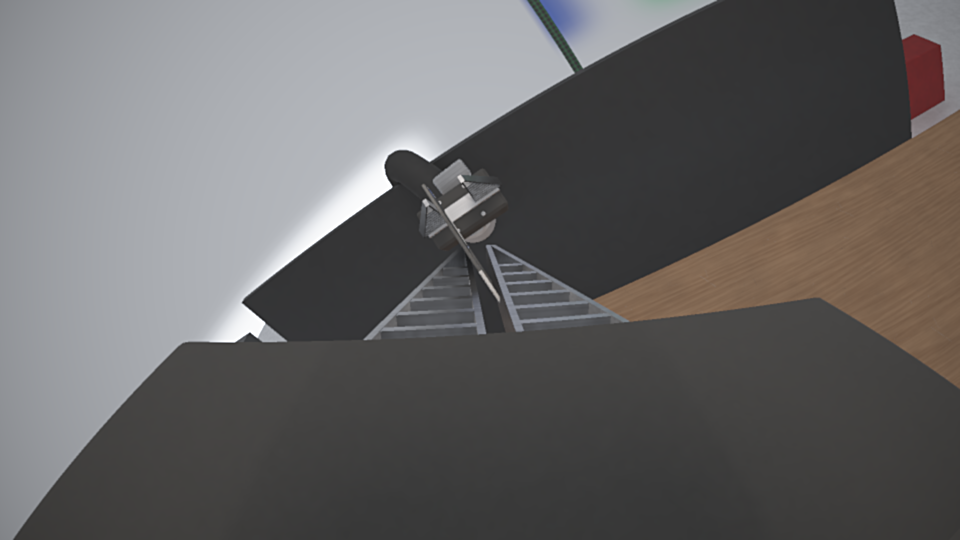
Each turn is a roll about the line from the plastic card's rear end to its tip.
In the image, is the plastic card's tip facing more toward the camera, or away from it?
away
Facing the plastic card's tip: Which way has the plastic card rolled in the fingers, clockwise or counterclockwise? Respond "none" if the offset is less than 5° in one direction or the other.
clockwise
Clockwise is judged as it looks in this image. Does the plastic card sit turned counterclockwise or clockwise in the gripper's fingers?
counterclockwise
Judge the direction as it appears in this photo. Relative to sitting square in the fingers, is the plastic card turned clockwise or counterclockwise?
counterclockwise
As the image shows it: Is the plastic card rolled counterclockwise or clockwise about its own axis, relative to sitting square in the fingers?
counterclockwise
